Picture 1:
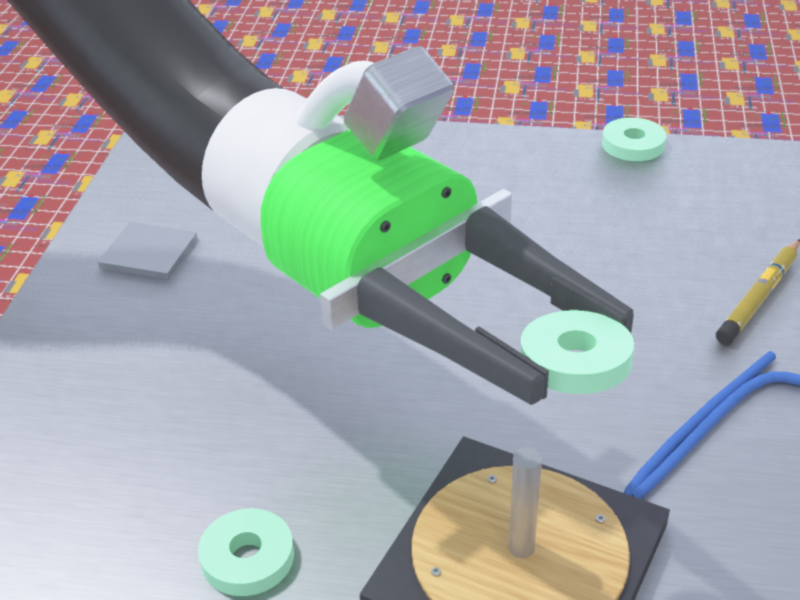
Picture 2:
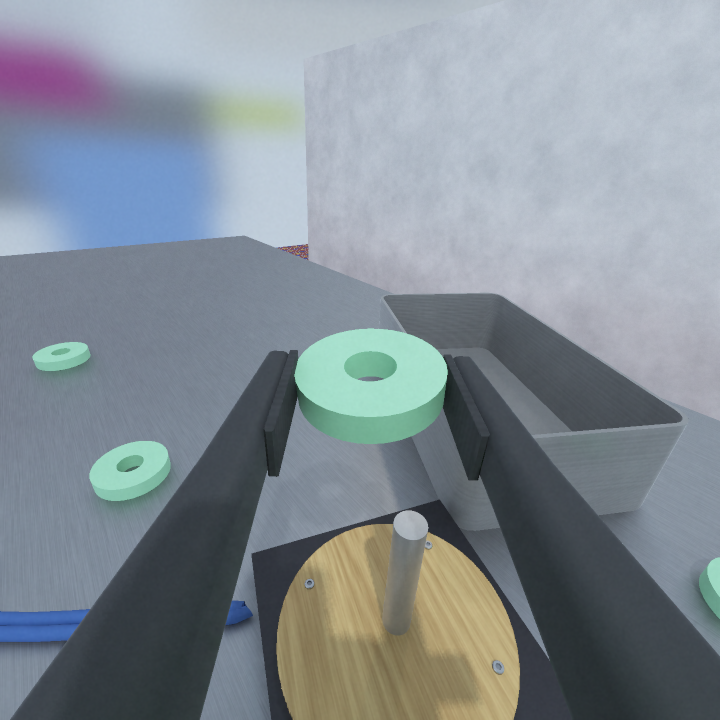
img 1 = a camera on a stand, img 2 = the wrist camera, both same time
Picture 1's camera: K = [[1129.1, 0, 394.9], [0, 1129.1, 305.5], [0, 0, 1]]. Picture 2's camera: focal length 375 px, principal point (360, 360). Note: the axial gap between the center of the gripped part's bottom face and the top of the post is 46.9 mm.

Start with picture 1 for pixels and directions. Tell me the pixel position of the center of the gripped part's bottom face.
(576, 360)

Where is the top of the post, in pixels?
(527, 457)

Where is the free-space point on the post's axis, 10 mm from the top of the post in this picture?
(528, 440)

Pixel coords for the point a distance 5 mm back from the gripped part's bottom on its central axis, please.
(576, 350)

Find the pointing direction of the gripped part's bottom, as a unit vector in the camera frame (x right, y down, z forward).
[0.05, 0.84, 0.54]

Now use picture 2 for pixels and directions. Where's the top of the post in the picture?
(410, 524)

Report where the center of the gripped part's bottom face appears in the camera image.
(370, 391)

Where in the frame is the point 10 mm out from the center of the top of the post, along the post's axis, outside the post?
(414, 503)

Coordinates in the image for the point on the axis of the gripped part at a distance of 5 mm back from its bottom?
(370, 377)

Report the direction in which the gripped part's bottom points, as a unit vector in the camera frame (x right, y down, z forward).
[0.02, 0.83, 0.56]

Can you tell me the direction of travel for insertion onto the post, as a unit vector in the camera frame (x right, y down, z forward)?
[-0.04, 0.88, 0.47]

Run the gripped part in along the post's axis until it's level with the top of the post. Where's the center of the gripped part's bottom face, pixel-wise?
(363, 505)

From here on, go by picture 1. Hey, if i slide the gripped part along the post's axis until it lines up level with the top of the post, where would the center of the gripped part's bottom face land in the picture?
(567, 447)

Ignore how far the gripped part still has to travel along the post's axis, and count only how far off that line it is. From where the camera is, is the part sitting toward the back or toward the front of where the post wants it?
back

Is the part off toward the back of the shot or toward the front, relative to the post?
Toward the back

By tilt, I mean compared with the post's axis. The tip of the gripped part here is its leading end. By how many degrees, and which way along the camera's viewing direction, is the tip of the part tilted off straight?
6° toward the camera

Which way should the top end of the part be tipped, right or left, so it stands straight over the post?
It should be tipped right.

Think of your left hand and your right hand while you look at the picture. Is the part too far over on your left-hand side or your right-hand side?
It's too far over on the right-hand side.

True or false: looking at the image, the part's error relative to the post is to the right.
True
